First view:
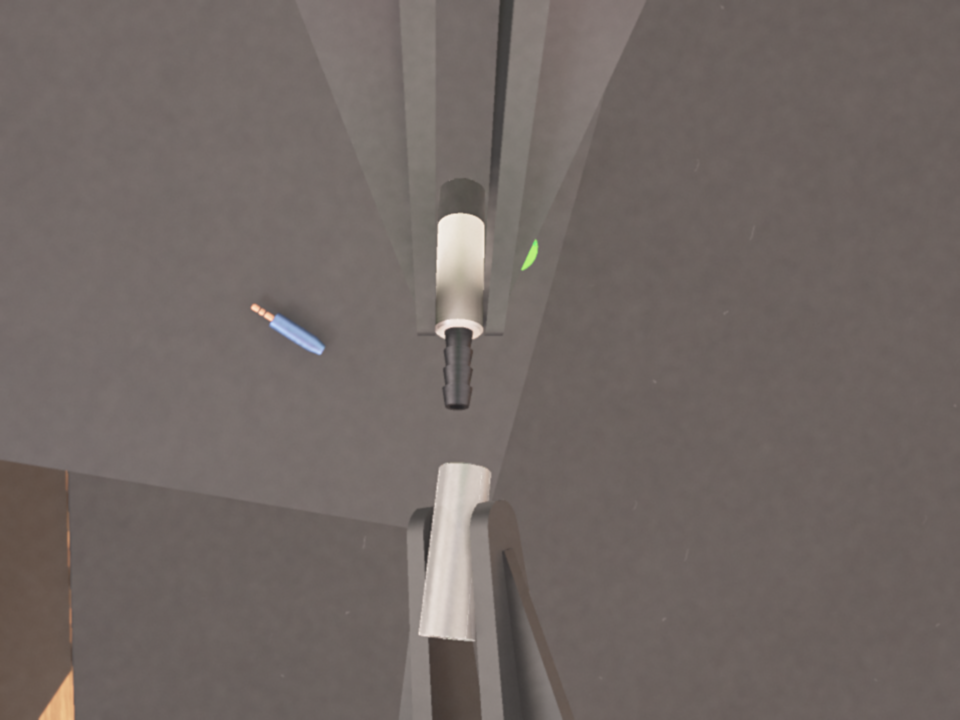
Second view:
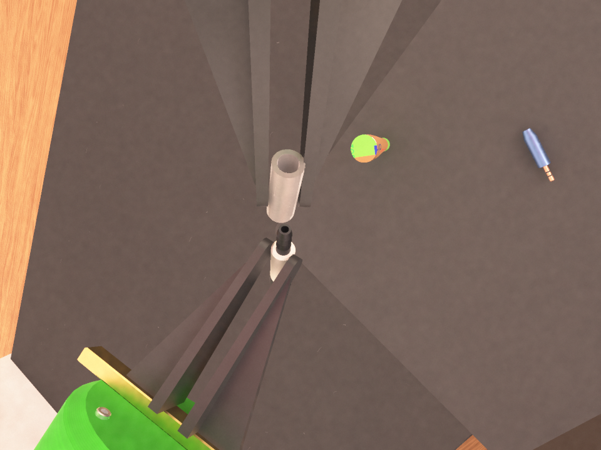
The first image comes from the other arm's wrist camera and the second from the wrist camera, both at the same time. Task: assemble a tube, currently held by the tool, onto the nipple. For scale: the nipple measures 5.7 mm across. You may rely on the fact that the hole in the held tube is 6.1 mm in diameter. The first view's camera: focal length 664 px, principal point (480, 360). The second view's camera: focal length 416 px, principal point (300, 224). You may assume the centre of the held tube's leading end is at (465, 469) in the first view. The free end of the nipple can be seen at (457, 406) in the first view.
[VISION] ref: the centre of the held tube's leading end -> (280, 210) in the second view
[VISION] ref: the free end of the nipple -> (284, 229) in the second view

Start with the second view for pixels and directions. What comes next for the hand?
Swing the tube's back end 3° to the left and 5° away from the viewer, pivoting on its leading end. Move the tube 2 mm to the right. Then push it straight on.
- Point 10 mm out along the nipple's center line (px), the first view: (455, 460)
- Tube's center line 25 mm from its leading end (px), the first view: (449, 620)
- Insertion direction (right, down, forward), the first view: [0.01, -0.93, 0.37]
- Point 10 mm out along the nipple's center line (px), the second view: (286, 214)
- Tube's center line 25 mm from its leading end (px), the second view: (287, 168)
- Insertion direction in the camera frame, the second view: [-0.07, 0.51, 0.86]
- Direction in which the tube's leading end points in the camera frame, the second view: [-0.12, 0.42, 0.90]
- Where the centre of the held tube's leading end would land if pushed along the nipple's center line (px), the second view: (279, 228)
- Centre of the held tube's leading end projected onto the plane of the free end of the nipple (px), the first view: (466, 405)
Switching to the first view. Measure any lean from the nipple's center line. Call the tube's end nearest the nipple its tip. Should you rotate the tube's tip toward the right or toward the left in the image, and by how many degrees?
Toward the left, 5°
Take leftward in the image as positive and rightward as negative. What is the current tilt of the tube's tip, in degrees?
-5°
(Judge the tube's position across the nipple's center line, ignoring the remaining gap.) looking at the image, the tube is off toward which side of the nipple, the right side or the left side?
the right side
